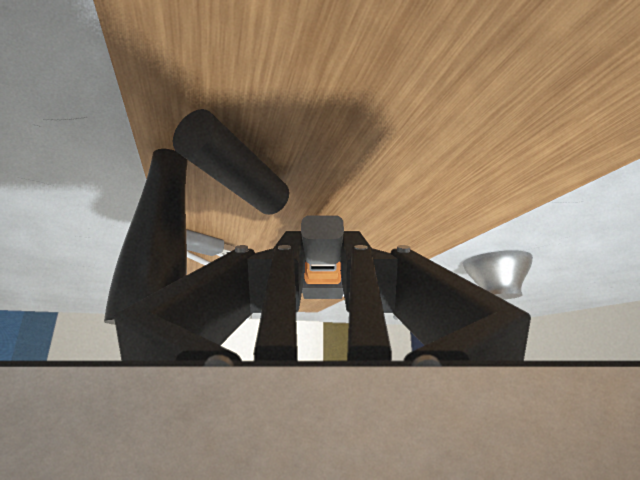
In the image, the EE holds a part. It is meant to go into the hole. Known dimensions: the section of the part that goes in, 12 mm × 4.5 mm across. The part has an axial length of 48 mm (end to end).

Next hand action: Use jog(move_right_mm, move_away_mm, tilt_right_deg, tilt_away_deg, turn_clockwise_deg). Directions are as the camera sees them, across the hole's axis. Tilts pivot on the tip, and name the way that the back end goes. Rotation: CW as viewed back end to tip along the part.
jog(0.0, 0.1, 0, 0, 0)
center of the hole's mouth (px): (322, 265)
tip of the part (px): (322, 261)
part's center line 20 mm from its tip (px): (322, 249)
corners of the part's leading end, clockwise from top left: (311, 257), (334, 257), (334, 266), (311, 266)
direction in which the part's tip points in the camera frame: [0.00, 0.32, 0.95]
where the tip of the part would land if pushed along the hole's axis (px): (322, 265)
